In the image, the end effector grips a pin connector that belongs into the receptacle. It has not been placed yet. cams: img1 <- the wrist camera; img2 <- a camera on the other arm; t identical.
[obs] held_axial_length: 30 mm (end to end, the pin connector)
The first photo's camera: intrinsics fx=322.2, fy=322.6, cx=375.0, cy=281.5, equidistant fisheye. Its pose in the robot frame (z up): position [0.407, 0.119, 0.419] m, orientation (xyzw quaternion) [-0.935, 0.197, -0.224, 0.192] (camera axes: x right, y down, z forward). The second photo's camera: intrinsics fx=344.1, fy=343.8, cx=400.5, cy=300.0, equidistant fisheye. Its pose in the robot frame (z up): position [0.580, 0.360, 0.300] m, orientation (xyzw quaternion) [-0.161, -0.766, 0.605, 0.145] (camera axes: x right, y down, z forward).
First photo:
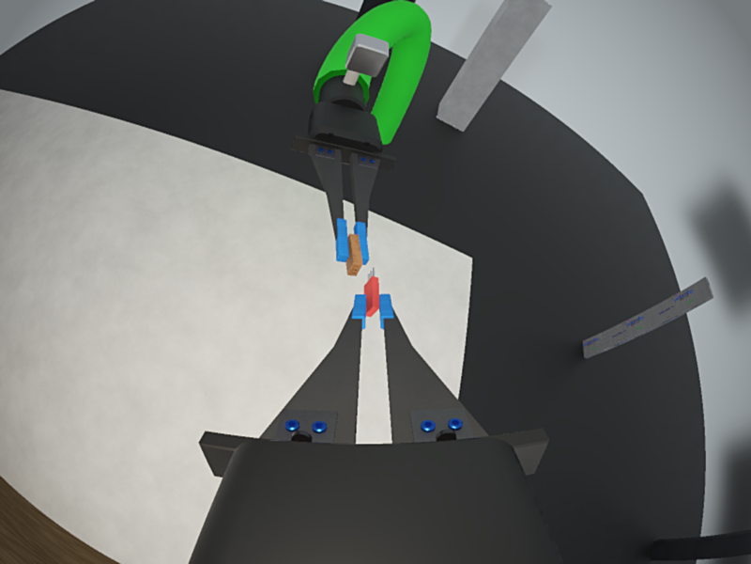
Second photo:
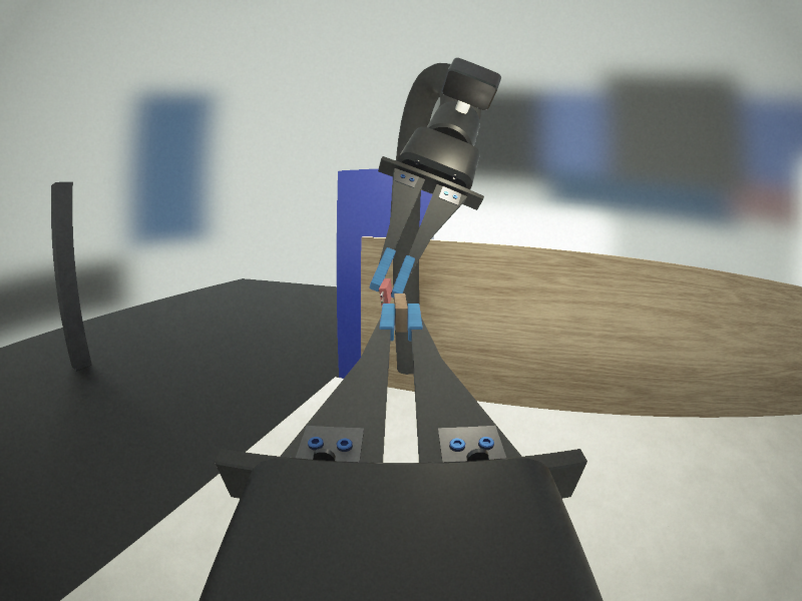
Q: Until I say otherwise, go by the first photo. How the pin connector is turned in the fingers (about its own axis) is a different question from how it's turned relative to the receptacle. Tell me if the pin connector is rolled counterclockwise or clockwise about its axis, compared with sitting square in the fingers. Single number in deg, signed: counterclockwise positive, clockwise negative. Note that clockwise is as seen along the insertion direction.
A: -27

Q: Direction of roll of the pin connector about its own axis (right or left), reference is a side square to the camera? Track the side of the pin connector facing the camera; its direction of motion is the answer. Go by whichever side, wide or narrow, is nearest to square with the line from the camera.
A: right

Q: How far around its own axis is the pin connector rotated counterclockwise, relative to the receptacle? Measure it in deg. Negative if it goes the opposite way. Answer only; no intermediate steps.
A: -6

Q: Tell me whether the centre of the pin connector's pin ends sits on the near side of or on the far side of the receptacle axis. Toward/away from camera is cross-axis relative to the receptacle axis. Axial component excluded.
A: far side

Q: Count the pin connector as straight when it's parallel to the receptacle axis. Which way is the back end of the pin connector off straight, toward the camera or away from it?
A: Toward the camera, by 3°.

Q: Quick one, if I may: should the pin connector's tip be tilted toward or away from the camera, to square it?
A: Toward

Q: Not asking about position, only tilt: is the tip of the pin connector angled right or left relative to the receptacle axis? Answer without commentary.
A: right

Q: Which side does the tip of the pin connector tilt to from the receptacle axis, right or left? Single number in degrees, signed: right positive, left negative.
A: 7
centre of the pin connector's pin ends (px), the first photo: (371, 270)
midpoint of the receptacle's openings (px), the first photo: (355, 270)
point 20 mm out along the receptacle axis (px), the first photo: (358, 298)
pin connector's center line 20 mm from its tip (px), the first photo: (371, 297)
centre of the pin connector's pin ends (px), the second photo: (382, 302)
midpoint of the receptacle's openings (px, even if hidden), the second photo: (399, 304)
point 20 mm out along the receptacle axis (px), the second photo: (398, 293)
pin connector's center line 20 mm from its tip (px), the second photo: (386, 291)
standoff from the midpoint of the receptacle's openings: 0.2 mm
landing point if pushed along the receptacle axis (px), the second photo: (382, 302)
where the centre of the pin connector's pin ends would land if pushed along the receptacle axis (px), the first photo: (371, 270)

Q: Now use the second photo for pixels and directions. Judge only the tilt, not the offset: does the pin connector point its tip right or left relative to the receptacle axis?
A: left
